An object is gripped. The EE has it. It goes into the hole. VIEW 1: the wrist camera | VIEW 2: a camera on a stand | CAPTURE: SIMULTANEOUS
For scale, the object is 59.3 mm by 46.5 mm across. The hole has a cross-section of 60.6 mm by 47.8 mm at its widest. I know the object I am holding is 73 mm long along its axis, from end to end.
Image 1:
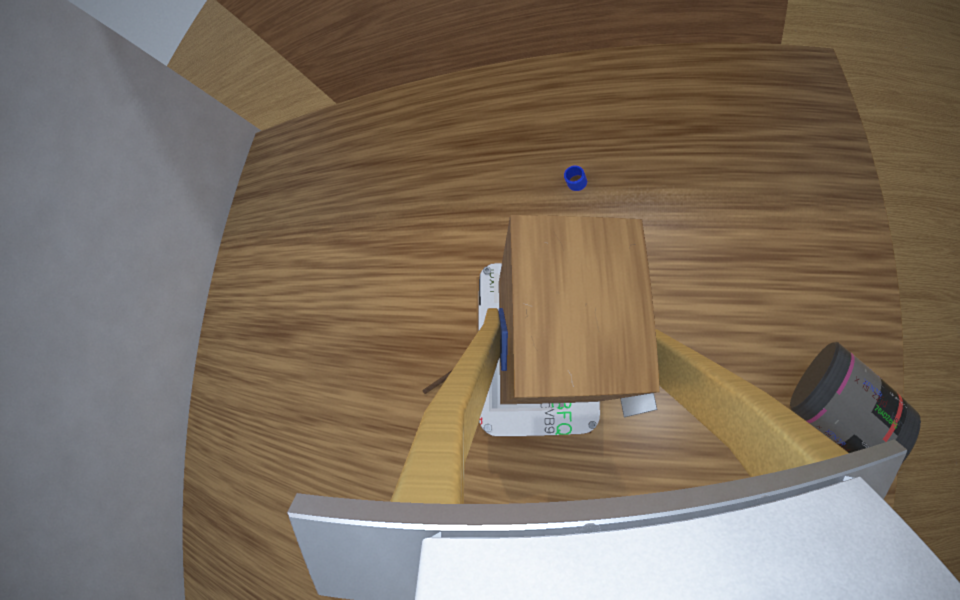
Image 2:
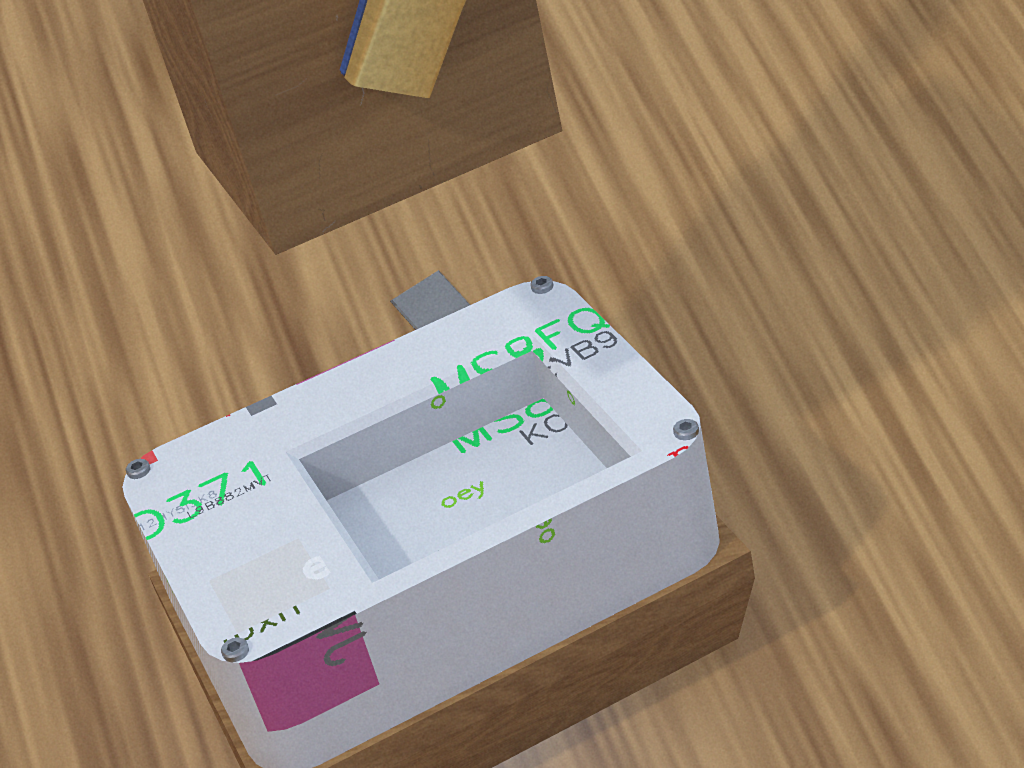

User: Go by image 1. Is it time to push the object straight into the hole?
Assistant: Yes. It's lined up and straight, so guide it straight in.
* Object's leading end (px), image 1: (547, 341)
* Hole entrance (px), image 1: (528, 362)
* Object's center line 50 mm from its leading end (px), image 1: (570, 317)
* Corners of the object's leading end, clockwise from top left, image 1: (498, 281), (590, 282), (597, 401), (499, 404)
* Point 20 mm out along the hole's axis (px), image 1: (531, 357)
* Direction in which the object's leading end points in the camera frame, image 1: [0.00, 0.26, 0.97]
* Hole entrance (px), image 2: (458, 451)
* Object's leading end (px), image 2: (374, 142)
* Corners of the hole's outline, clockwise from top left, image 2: (296, 452), (530, 344), (629, 450), (377, 573)
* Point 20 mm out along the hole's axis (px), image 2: (439, 382)
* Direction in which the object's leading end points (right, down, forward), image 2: [0.19, 0.77, 0.61]
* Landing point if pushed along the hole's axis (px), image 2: (460, 451)
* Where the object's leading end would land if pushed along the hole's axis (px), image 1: (527, 362)
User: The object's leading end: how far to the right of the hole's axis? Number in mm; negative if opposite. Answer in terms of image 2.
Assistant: 0.3
